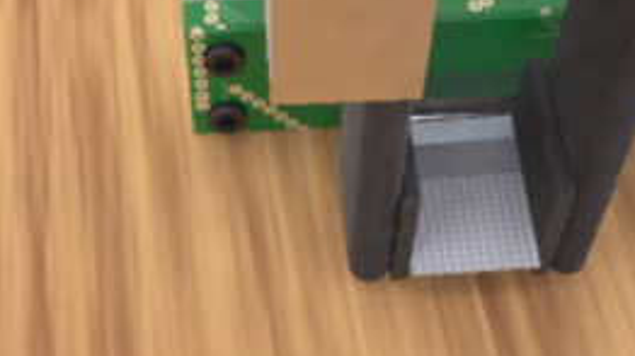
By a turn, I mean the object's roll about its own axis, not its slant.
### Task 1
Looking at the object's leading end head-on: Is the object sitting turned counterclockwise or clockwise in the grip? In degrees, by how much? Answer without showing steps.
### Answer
Clockwise, 4°
